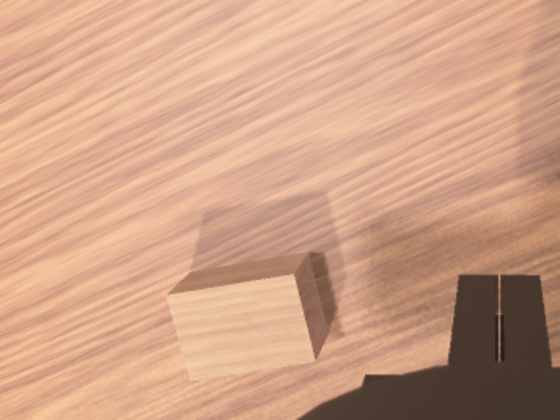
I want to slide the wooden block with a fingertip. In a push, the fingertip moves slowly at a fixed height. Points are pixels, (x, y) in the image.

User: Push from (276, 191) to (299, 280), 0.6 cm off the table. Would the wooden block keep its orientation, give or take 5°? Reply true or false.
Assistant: false
